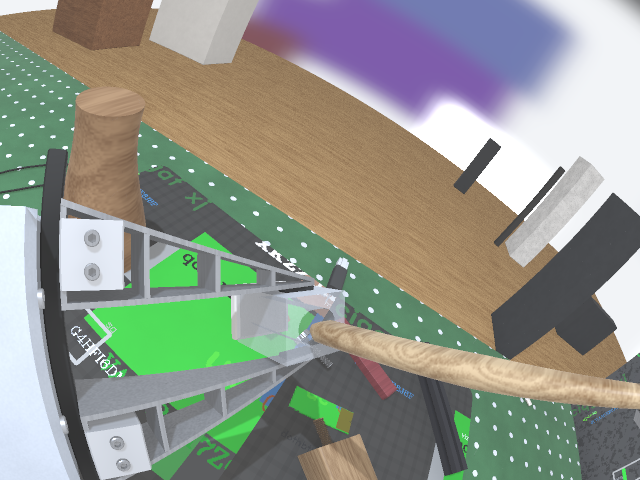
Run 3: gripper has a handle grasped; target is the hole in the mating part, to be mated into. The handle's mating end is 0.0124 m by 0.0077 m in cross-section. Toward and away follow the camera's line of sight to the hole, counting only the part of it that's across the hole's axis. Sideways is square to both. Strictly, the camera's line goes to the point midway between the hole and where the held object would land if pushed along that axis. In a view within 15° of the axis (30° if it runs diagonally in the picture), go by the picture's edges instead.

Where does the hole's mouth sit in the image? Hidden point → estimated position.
(317, 326)

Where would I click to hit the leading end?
(317, 328)

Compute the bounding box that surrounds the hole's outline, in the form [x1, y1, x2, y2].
[298, 308, 334, 345]

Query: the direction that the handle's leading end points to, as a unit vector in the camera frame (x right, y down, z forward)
[-0.68, -0.02, 0.73]

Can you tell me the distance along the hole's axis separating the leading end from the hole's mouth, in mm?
0.9

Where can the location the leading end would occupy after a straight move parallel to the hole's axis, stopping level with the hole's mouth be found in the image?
(315, 328)

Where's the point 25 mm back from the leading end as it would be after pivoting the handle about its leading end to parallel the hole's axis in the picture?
(370, 343)

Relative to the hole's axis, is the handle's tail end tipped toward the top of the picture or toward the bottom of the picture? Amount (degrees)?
1 degree down

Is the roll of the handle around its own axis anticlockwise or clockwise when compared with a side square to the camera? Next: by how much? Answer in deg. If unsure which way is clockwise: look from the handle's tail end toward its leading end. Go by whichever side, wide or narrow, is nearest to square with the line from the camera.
20 degrees anticlockwise

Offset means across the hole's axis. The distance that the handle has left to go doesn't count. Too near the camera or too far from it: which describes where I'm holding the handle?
Too near the camera.

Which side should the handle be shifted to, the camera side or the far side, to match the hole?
The far side, 0.8 mm.

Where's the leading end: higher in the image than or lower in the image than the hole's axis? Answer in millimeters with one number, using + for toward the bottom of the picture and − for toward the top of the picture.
0.7

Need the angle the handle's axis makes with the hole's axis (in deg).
1
